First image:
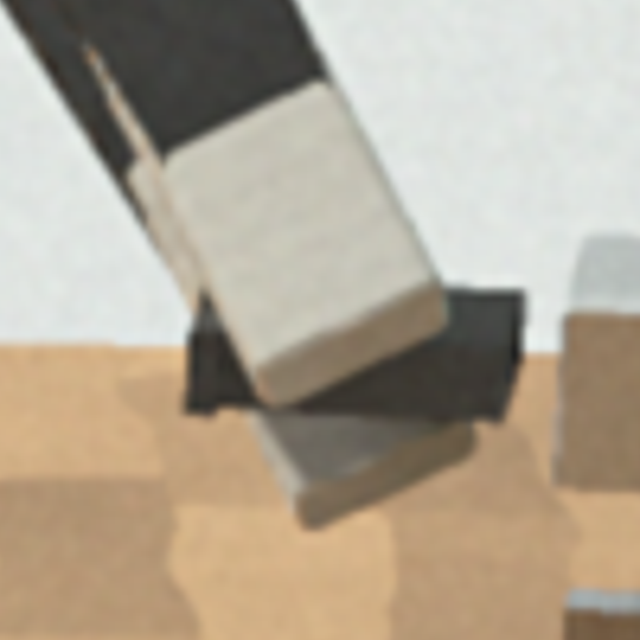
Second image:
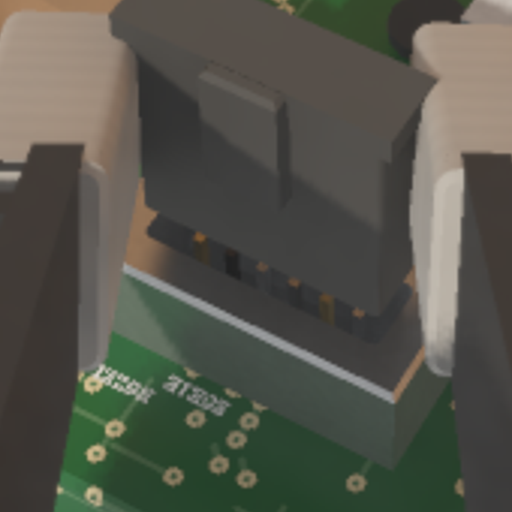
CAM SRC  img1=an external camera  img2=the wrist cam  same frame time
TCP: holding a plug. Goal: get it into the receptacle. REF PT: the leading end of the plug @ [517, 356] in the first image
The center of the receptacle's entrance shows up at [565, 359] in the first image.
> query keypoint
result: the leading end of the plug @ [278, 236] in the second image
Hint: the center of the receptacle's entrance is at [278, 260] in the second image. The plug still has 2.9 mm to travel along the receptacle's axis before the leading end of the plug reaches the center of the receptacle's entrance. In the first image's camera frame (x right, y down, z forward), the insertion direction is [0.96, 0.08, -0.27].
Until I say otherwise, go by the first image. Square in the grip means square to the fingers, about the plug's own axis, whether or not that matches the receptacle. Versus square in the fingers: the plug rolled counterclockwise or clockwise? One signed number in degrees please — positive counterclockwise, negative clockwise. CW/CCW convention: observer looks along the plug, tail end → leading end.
-30
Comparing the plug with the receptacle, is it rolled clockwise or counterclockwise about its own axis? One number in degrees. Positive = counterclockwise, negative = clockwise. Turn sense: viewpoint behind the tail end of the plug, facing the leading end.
0
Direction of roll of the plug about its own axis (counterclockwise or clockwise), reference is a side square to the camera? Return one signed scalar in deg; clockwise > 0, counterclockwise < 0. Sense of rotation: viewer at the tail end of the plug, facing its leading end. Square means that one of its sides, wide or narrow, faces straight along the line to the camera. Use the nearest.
12
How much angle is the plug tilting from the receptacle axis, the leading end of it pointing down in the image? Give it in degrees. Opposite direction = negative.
0
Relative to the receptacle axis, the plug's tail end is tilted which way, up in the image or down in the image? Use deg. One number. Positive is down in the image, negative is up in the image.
0
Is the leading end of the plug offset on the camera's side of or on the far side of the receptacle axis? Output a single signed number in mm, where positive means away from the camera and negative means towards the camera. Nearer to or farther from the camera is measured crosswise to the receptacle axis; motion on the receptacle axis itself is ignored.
0.1
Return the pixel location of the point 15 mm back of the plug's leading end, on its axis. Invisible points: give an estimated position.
[270, 344]
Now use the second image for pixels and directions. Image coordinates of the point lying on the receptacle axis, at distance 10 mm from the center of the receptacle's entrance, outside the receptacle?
[274, 169]
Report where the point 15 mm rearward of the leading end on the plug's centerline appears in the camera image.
[273, 92]
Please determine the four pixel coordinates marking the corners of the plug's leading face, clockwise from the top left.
[184, 156], [416, 264], [378, 321], [142, 208]
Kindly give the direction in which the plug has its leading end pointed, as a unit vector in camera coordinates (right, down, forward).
[-0.06, 0.69, 0.72]
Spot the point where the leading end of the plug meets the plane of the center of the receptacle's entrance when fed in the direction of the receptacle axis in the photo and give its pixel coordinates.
[279, 261]
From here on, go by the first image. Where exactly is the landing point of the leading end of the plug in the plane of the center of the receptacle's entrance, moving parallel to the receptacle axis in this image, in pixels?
[565, 358]
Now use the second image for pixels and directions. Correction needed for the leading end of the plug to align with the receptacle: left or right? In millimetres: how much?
Left, 0.1 mm
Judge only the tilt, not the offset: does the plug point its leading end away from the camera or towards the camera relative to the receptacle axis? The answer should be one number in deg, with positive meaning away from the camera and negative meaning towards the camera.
0
